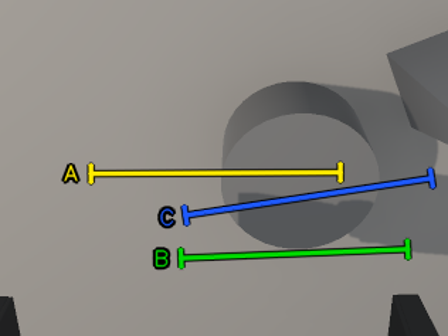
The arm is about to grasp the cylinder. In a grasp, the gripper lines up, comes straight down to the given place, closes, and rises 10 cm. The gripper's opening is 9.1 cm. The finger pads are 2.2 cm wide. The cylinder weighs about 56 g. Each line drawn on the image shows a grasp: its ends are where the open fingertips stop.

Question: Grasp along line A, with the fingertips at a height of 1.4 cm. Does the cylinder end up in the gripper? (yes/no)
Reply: no
